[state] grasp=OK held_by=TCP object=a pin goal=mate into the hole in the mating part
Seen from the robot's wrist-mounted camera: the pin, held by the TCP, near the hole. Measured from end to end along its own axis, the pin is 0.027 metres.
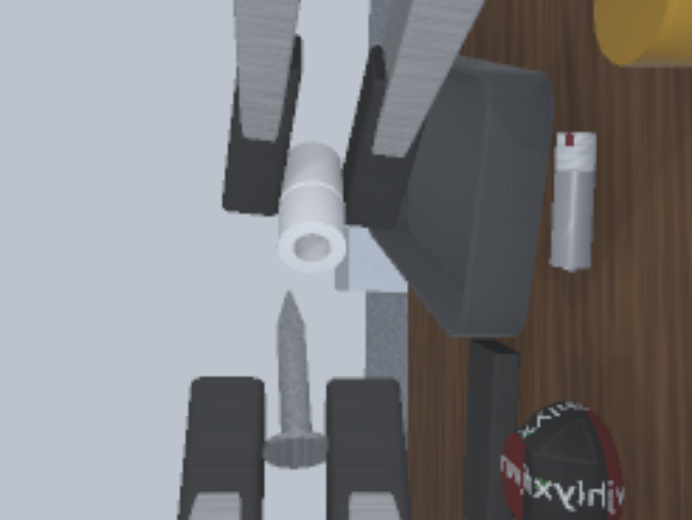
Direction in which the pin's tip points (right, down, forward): [-0.06, -0.75, 0.66]
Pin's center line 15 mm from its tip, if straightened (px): x=287, y=364
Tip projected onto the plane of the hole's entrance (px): x=289, y=247
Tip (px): x=288, y=291
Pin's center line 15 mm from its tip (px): x=293, y=374
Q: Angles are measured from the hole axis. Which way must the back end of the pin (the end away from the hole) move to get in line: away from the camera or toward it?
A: Toward it
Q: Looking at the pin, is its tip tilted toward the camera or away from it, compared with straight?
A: toward
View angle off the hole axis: 41 degrees
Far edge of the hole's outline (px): x=311, y=262
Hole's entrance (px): x=312, y=248
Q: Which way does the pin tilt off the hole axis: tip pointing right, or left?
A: Left
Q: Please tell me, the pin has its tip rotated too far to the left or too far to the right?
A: Too far to the left.
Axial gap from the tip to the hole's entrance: 11 mm
